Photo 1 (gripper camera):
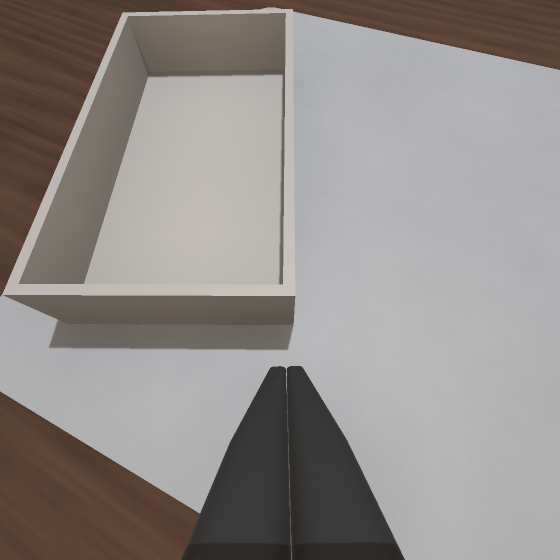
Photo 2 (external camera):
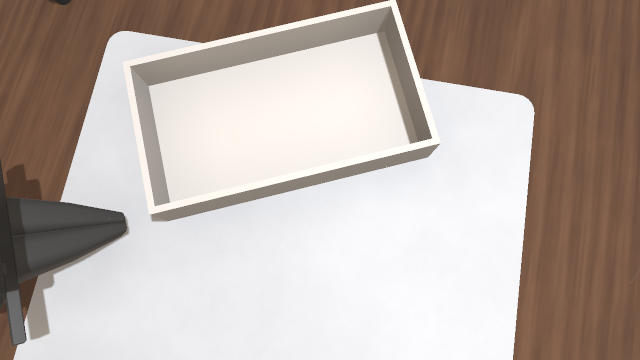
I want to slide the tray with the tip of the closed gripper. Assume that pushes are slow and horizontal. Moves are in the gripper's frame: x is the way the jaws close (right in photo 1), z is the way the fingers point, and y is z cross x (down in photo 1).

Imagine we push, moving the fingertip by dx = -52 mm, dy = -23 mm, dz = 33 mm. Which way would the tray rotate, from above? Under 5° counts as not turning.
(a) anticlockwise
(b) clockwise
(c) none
b

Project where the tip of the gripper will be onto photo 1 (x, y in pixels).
[158, 283]

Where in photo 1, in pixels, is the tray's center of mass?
[198, 154]

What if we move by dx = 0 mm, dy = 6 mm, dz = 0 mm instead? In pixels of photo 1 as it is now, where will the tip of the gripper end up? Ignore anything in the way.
[287, 393]

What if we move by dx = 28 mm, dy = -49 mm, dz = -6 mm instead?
[390, 265]

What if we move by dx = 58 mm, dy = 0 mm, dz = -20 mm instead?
[484, 432]
